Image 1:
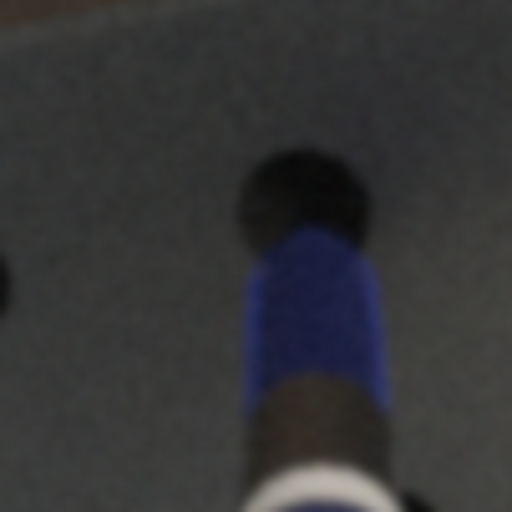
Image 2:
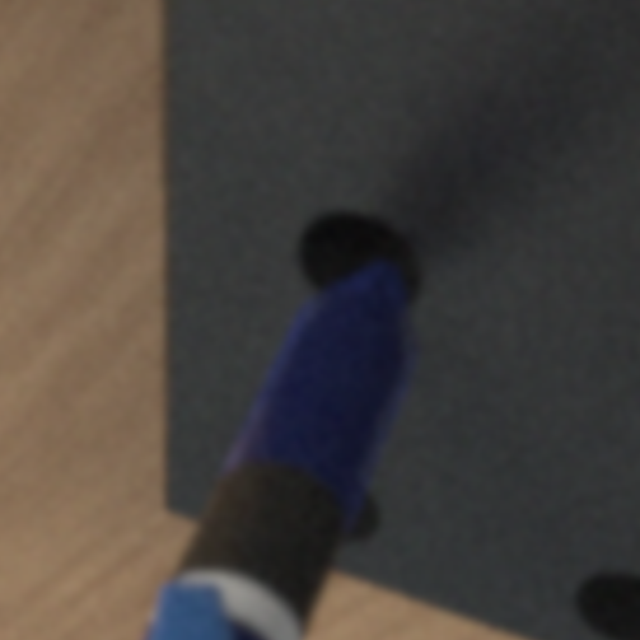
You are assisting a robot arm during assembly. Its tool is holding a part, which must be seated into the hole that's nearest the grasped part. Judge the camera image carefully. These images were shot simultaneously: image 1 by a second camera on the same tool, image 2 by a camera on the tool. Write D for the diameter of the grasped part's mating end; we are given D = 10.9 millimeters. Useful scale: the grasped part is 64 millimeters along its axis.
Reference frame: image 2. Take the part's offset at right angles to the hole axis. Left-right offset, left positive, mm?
-2.5 mm
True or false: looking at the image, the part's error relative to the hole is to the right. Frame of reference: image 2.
True
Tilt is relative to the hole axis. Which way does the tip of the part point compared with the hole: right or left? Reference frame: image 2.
Left
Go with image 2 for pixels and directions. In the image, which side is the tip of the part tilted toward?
Left
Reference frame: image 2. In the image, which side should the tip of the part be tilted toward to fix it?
Right
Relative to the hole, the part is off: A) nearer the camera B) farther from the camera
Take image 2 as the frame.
A
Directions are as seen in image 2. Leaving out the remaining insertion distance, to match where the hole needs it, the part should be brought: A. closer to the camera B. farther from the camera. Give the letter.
B
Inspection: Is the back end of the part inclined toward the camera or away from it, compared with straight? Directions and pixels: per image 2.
The back end is inclined 8° toward the camera.
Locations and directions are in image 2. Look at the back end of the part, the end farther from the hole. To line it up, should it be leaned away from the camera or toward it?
Away
